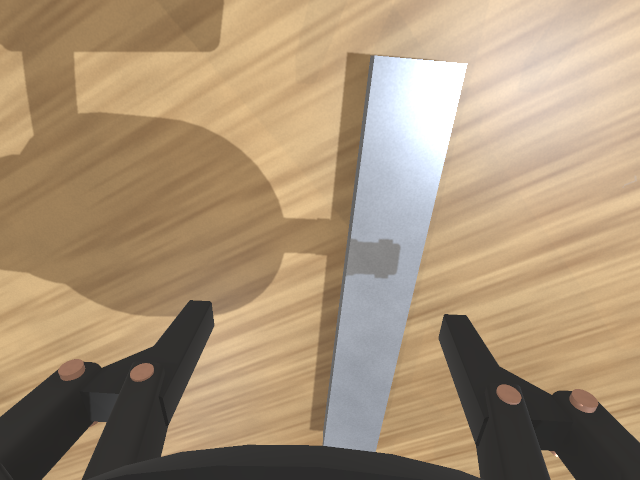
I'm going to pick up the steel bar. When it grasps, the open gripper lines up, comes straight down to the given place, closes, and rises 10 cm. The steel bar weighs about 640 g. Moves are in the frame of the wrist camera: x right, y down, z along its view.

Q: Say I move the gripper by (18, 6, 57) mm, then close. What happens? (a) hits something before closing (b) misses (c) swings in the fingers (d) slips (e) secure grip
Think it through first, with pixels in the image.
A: Open fingertips: (291, 301) and (438, 309)
Their height above the table: 4 mm
Way in: clear.
The fingers overlap it by 11 mm from their tips.
Width at the pads: 27 mm
Once gripped, the pads press on it head-on.
Weight: about 640 g
Center of mass: (372, 305), 3 mm horizontally from the middle of where it's gripped
The pads can hold that.
Answer: e

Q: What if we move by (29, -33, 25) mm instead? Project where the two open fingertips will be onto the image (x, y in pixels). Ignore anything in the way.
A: (316, 206) and (500, 214)

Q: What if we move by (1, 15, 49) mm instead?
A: (249, 325) and (404, 334)
